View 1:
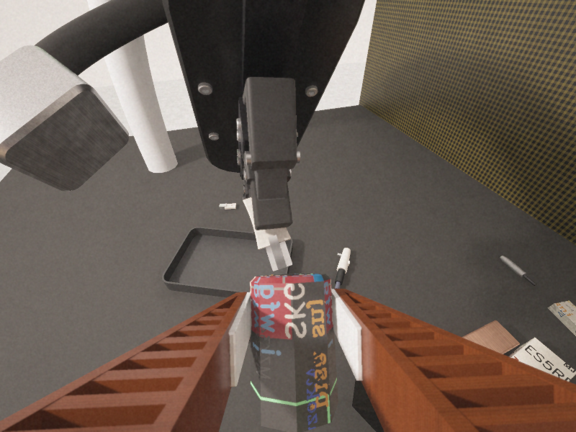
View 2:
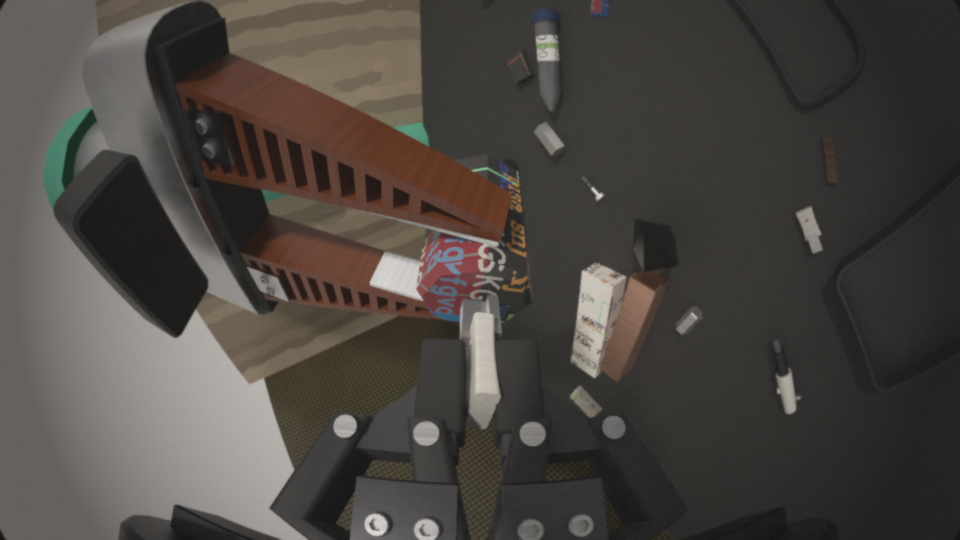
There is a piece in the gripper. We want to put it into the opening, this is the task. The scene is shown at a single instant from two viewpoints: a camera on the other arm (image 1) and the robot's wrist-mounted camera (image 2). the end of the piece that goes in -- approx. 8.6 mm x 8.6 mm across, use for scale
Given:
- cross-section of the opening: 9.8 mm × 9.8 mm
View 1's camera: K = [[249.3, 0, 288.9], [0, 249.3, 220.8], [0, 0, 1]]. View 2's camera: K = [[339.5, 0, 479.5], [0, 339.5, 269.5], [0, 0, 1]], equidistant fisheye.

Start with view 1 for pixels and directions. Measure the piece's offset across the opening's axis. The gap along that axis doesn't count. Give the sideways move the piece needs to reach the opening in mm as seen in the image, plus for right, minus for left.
+4.1 mm
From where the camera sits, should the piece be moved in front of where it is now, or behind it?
behind
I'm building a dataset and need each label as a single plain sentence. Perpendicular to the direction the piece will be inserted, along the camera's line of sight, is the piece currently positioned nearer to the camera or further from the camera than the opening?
It is positioned nearer to the camera.
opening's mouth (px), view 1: (292, 275)
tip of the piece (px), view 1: (282, 268)
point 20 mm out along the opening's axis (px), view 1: (291, 226)
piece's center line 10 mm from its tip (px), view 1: (275, 244)
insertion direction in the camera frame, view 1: [0.03, 0.99, -0.17]
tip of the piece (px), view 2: (478, 305)
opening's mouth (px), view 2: (481, 304)
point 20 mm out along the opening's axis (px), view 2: (479, 373)
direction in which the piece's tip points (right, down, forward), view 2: [-0.02, -0.58, 0.81]
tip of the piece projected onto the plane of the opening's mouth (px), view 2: (478, 296)
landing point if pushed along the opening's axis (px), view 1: (282, 275)
